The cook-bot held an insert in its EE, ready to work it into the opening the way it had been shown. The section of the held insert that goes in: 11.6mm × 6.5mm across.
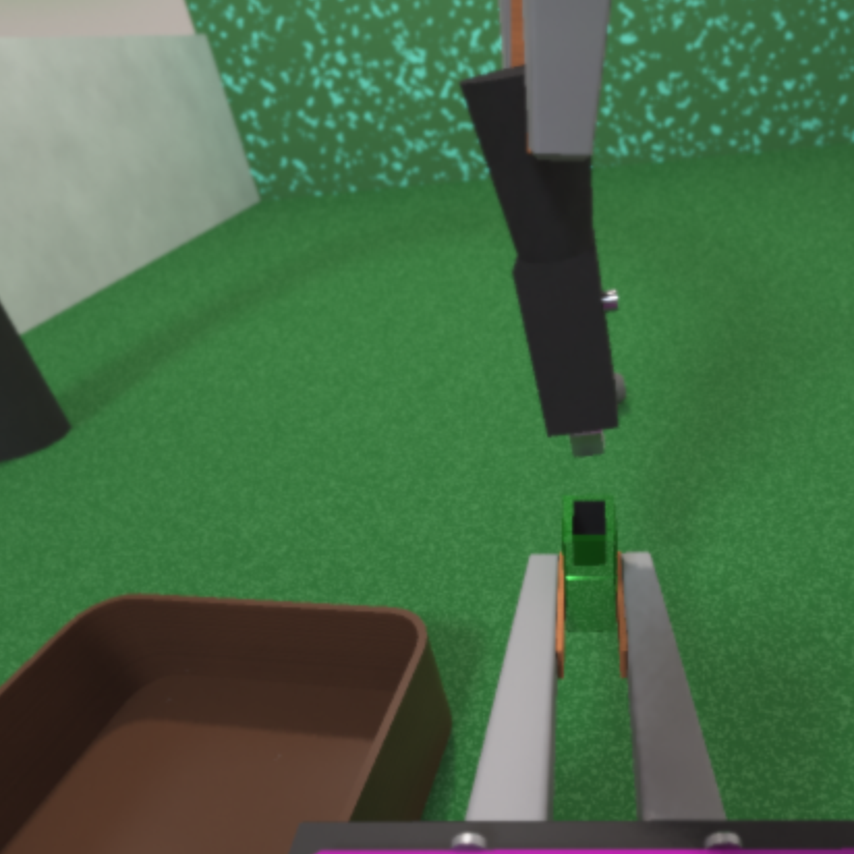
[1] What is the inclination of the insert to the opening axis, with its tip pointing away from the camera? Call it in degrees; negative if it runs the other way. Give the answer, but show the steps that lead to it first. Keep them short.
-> If it were straight, the insert would be seen about 60° from end-on
It's seen about 59° from end-on
Its rear end leans 60 - 59 = 1° nearer to the camera, so its tip points further from the camera
So: +1

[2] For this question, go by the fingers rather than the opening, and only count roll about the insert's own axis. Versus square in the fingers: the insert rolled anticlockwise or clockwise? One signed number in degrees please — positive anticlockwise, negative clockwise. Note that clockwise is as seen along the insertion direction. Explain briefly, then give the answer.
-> Across its tip, its midline runs from [574, 443] to [603, 439]
Square in the fingers, that would run from [574, 445] to [603, 438]
So it's rolled about 12° clockwise
So: -12

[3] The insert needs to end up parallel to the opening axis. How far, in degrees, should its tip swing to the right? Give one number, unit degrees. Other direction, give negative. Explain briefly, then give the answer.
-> Tip at [589, 441]
50 mm back along its center line: [545, 192]
If it were straight, that would be at [584, 186]
The difference has a component of 38.7 px to the left
At about 5.88 px/mm, that's 38.7 / 5.88 = 6.6 mm
Its rear end leans asin(6.6 / 50) = 8° that way, so its tip points to the right
So: -8

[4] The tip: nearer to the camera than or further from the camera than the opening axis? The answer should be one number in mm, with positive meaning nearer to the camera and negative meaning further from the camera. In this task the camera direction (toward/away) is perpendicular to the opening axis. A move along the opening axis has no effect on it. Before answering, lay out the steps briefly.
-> Tip at [589, 441], opening at [589, 516]
Gap along the axis ≈ 11.6 mm
Pushed straight in, it lands at [589, 487]
Its miss has a component of 29.7 px further from the camera
Scale that way ≈ 2.66 px/mm
Offset = 29.7 / 2.66 = 11.2 mm
So: -11.2

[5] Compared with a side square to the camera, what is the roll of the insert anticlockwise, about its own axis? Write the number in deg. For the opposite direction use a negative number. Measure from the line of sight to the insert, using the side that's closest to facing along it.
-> -5
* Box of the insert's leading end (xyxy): [574, 426, 603, 457]
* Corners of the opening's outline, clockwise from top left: [572, 500], [604, 500], [606, 534], [572, 534]
